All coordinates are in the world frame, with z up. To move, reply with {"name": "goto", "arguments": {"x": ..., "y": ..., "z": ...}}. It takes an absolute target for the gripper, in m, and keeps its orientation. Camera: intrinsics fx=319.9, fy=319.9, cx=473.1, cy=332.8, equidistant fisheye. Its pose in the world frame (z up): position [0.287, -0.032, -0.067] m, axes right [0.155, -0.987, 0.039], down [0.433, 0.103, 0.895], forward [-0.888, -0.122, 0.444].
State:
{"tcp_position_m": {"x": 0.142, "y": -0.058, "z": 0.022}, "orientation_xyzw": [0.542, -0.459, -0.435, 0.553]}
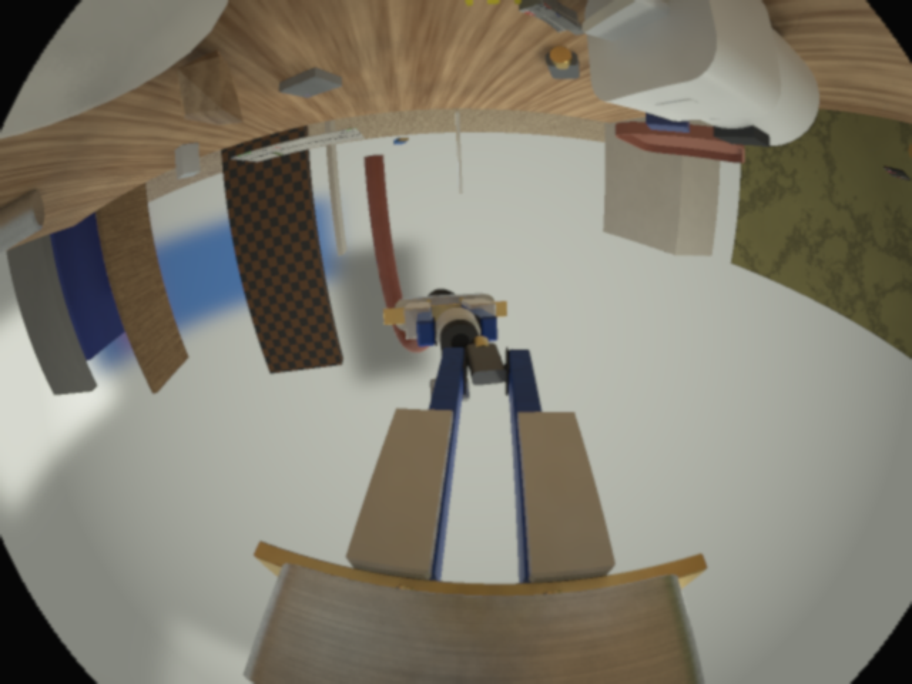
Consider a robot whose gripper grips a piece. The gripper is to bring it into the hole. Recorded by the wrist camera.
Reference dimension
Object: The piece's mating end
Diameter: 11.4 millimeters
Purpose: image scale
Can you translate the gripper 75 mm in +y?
{"name": "goto", "arguments": {"x": 0.142, "y": 0.017, "z": 0.022}}
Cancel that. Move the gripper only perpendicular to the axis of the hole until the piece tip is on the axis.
{"name": "goto", "arguments": {"x": 0.142, "y": -0.048, "z": 0.025}}
